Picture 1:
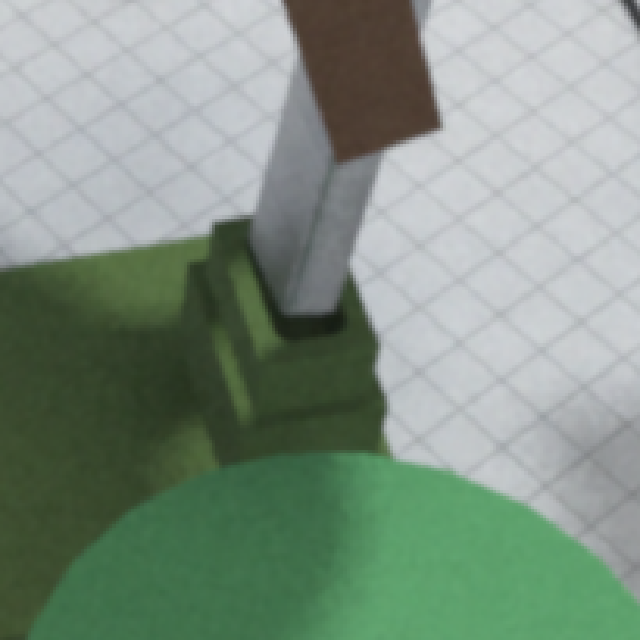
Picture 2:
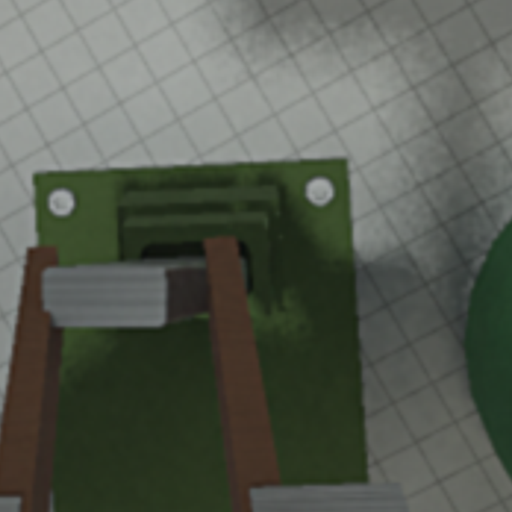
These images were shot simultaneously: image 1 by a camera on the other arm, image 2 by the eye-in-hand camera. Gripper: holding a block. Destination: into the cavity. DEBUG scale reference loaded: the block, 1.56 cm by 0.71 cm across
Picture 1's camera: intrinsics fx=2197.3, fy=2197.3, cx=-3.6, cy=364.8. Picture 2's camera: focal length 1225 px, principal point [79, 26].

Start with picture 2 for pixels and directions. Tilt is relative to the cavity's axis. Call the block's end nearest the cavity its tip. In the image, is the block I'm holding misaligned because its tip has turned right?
Yes
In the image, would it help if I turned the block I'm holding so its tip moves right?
No
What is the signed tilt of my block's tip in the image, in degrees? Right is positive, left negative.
10°
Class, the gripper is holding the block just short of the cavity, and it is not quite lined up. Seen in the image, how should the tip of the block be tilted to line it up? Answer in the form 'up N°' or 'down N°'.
up 9°
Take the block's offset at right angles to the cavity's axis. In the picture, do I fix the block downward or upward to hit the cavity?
Fix it upward in the picture.
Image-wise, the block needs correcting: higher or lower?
Higher
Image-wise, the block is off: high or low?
Low
